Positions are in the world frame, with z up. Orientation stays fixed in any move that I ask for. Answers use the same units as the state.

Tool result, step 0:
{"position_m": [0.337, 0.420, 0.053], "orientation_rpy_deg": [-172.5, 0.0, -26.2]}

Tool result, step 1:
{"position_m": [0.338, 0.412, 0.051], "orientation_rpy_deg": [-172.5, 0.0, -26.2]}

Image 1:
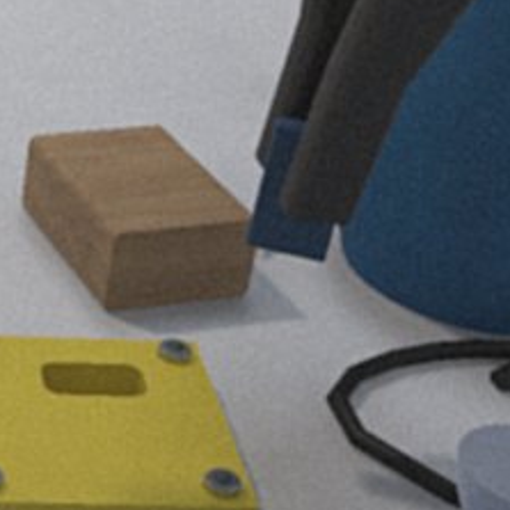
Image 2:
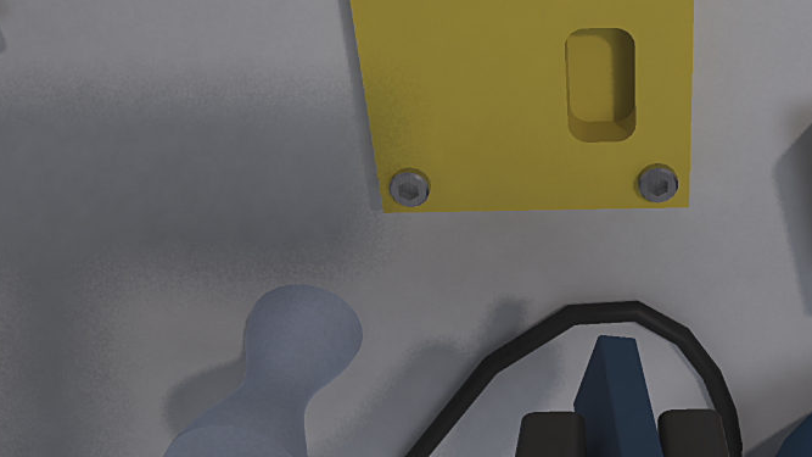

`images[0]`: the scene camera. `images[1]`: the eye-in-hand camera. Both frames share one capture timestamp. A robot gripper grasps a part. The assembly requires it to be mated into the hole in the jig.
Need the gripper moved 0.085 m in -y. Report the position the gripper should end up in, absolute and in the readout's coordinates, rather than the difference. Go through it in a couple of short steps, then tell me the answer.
Now at [0.338, 0.412, 0.051]
Move by [0.000, -0.085, 0.000]
x: 0.338 + 0.000 = 0.338
y: 0.412 - 0.085 = 0.327
z: 0.051 + 0.000 = 0.051
Final answer: [0.338, 0.327, 0.051]

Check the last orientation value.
[-172.5, 0.0, -26.2]
